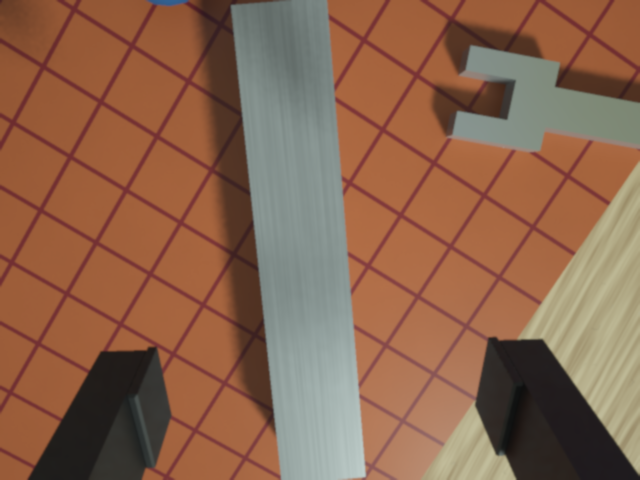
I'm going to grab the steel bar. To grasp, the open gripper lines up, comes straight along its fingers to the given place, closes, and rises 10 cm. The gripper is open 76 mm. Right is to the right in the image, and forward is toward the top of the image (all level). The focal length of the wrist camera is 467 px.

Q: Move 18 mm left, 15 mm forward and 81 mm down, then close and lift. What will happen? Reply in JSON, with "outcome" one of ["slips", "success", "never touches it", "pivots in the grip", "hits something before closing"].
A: {"outcome": "success"}

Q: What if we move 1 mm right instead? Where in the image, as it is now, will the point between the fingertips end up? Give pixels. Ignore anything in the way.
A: (330, 376)

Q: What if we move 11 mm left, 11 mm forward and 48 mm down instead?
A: (285, 287)
